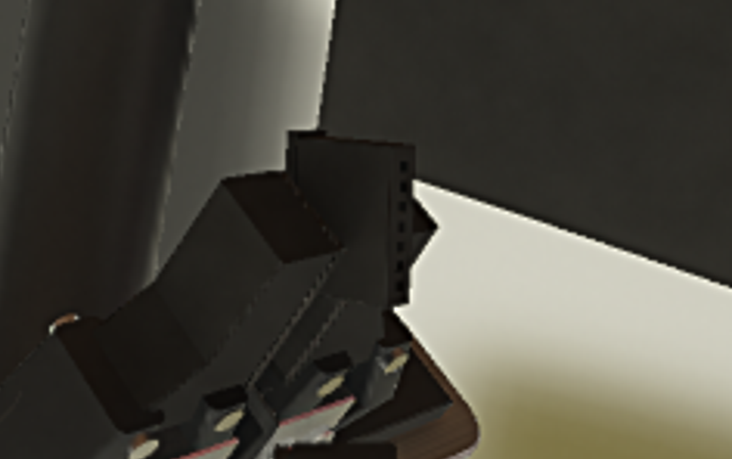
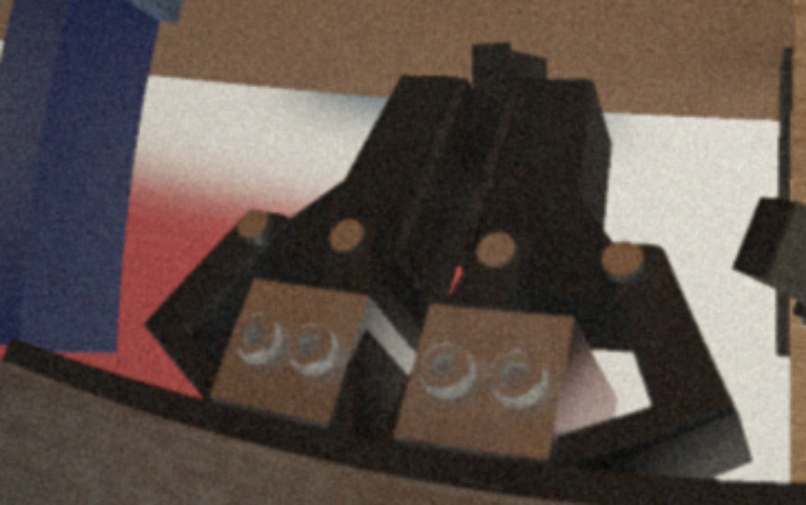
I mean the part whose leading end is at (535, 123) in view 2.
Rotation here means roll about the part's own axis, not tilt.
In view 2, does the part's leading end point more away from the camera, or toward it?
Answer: away

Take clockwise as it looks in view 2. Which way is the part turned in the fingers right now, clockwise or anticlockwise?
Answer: anticlockwise
